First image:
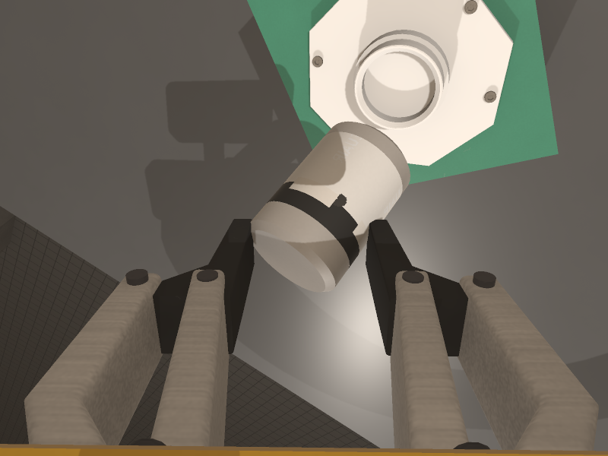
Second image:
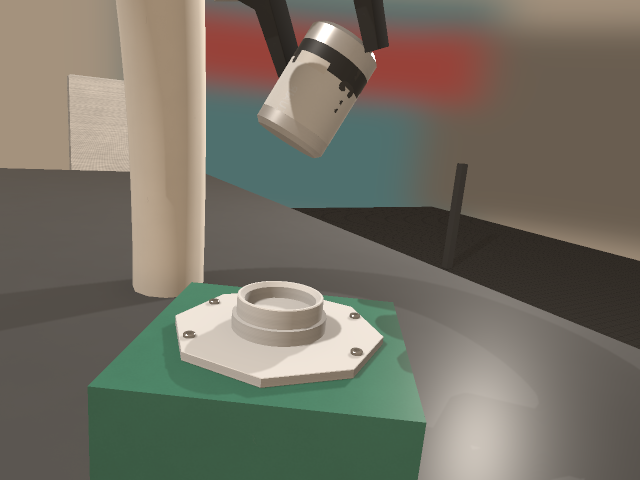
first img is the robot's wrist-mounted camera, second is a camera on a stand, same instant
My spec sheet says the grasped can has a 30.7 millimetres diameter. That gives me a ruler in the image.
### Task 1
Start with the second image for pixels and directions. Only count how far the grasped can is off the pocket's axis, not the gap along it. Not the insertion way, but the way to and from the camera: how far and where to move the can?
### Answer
4.1 mm farther from the camera

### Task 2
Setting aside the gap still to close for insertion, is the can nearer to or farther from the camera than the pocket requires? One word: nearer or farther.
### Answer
nearer

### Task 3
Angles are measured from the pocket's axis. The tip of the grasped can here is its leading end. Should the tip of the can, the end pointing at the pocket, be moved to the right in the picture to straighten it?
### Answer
Yes

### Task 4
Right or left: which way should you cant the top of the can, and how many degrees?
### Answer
Left, 28 degrees

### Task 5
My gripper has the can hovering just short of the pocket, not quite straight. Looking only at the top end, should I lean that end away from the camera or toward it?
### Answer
Toward the camera.

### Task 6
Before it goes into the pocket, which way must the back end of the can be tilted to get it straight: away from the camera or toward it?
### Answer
The back end must be tilted 7° toward the camera.

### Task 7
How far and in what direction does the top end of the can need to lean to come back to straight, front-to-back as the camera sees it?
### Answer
7° toward the camera

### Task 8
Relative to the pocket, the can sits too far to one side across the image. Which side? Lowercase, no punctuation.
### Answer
left

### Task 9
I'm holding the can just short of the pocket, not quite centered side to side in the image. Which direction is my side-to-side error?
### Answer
Leftward.

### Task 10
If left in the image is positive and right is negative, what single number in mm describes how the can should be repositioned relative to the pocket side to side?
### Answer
-2.2 mm
